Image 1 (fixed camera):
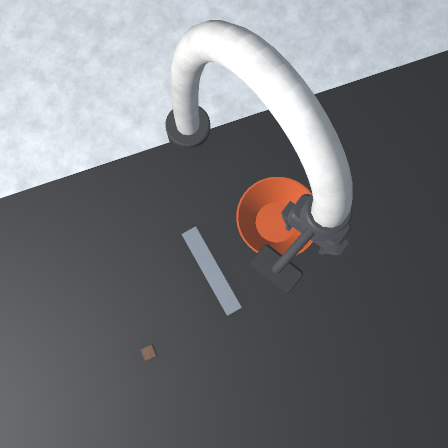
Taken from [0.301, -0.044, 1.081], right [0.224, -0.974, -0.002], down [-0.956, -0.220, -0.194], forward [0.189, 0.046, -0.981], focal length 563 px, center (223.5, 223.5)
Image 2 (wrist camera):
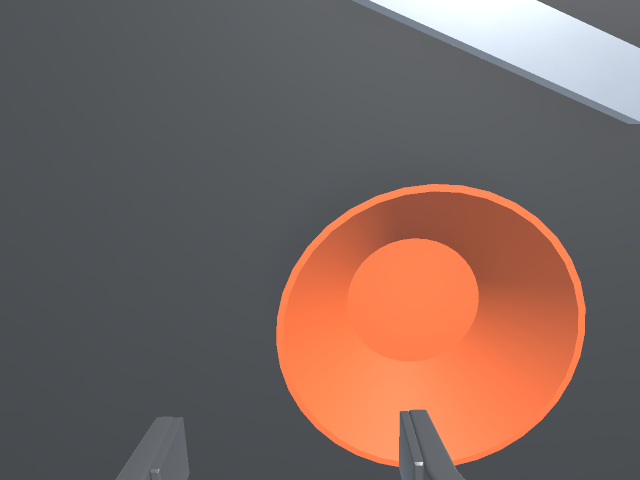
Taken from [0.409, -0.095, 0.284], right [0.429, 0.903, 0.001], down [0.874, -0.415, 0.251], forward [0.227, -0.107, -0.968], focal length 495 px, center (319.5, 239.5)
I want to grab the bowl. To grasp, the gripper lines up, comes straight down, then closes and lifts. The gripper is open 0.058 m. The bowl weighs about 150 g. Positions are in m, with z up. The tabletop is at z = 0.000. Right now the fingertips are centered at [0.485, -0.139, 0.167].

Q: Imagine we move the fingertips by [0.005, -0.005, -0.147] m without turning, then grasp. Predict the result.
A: It swings in the fingers, since they grip too far from its center of mass.

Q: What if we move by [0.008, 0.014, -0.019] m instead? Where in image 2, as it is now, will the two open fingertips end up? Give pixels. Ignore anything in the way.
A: [253, 408] and [440, 403]
